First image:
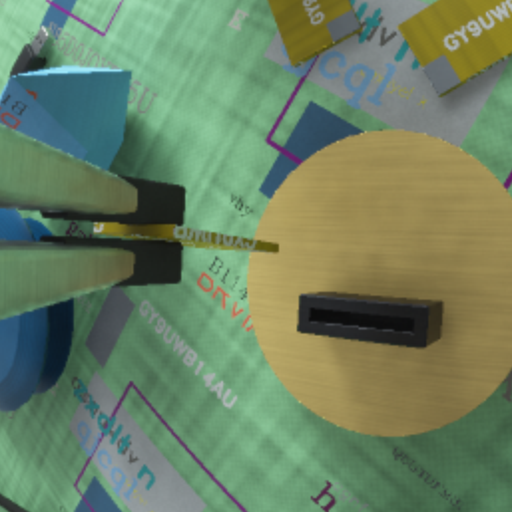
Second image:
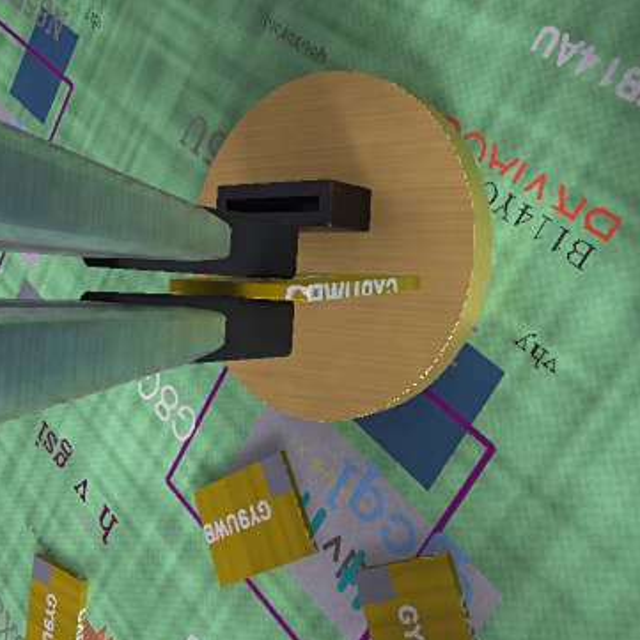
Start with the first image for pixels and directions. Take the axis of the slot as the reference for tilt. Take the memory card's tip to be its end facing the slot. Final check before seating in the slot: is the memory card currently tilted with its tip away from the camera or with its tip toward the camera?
It is tilted with its tip 2.8° toward the camera.

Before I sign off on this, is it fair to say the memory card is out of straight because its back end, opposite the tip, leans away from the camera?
Yes

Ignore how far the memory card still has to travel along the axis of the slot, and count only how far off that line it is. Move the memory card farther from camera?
No

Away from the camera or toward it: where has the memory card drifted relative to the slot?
Away from it

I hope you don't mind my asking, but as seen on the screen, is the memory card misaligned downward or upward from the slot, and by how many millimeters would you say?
Upward, 18.4 mm

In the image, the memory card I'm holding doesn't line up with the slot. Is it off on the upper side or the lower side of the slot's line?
upper

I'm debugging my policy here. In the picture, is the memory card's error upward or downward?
Upward

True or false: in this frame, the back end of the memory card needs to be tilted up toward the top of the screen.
False

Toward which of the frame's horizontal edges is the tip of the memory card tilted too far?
Toward the bottom edge

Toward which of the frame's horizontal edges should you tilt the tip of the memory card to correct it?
Toward the top edge
